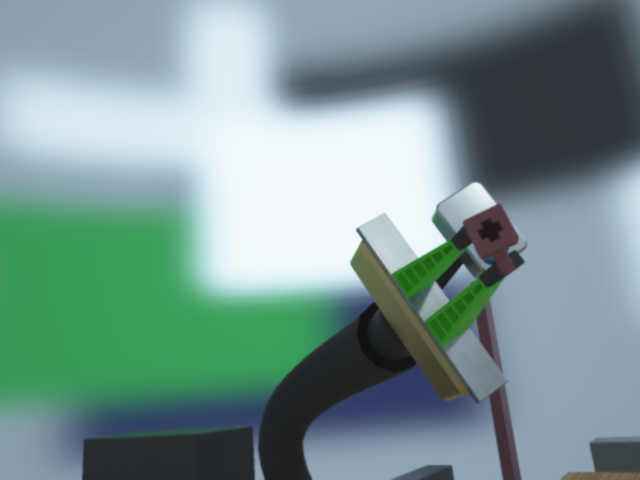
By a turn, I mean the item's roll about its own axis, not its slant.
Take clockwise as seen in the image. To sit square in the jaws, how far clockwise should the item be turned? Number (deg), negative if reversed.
-9.7
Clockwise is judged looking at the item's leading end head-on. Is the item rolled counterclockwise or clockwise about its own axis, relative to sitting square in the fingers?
clockwise
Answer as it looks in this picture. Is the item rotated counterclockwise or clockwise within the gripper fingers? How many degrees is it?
clockwise, 9.7°
